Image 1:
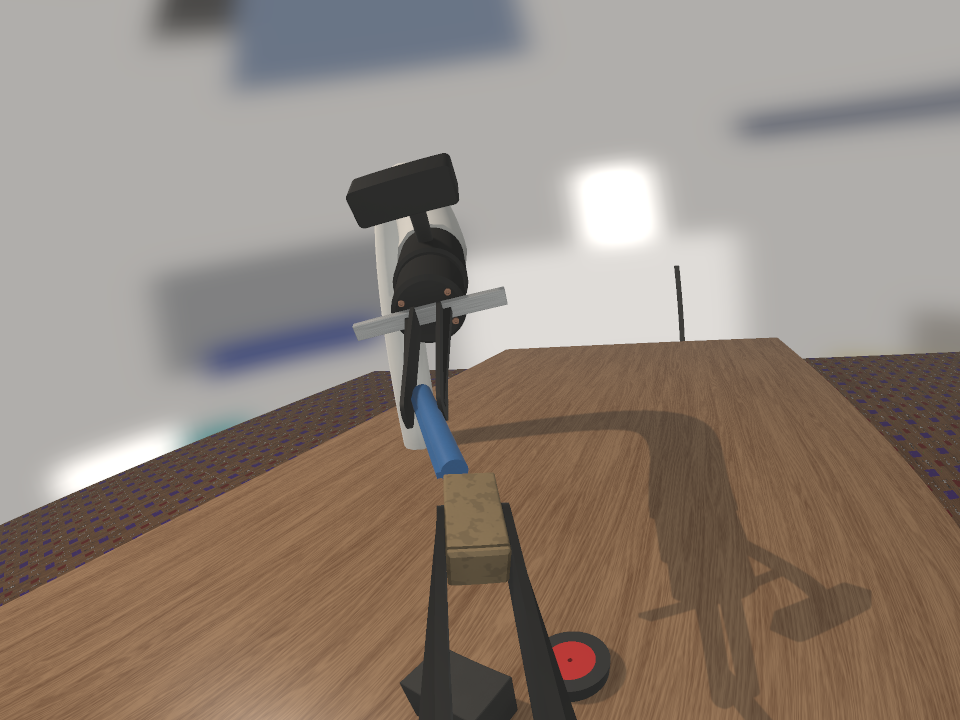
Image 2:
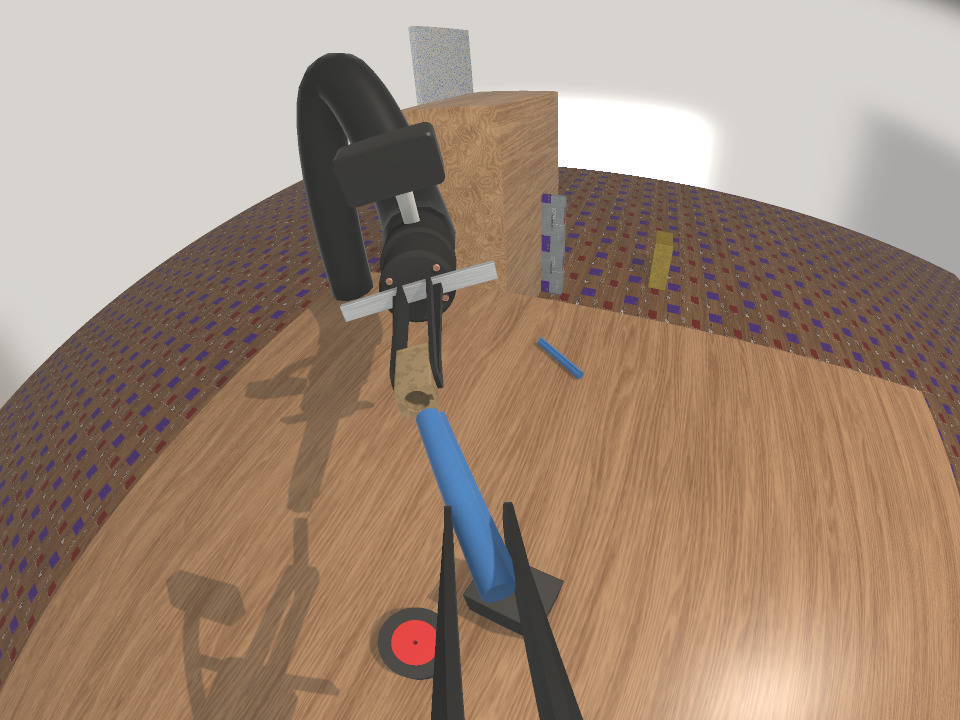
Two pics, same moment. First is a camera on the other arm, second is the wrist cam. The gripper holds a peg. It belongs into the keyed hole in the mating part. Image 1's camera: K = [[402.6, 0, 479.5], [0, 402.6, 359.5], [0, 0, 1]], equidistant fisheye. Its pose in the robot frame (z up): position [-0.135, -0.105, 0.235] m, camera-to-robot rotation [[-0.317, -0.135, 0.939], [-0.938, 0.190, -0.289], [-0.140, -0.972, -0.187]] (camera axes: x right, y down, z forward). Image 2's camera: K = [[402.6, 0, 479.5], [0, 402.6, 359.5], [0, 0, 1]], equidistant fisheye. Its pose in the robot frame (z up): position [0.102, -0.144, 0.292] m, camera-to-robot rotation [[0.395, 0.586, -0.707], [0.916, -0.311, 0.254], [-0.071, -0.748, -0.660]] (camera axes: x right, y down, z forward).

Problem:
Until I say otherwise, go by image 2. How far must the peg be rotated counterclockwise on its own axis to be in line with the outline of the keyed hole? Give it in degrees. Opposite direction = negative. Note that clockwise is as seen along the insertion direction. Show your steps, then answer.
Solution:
Across its leading end, its midline runs from (414, 422) to (442, 414)
Matched to the keyed hole, that would run from (414, 423) to (442, 412)
So it's rolled about 7° clockwise
Answer: 7

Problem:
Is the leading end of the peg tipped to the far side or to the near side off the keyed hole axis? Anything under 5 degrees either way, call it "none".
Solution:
none

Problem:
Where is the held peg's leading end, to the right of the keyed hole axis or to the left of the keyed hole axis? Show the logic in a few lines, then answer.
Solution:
Leading end at (428, 418), keyed hole at (416, 401)
Gap along the axis ≈ 12.2 mm
Pushed straight in, it lands at (427, 399)
Its miss has a component of 10.3 px right
Scale that way ≈ 2.36 px/mm
Offset = 10.3 / 2.36 = 4.4 mm
Answer: Right
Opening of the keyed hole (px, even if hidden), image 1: (469, 489)
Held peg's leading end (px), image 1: (454, 471)
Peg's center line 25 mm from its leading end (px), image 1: (441, 439)
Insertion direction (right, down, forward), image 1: [0.09, 0.32, -0.94]
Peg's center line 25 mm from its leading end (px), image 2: (444, 460)
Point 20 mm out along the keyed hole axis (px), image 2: (417, 433)
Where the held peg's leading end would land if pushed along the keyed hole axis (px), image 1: (456, 491)
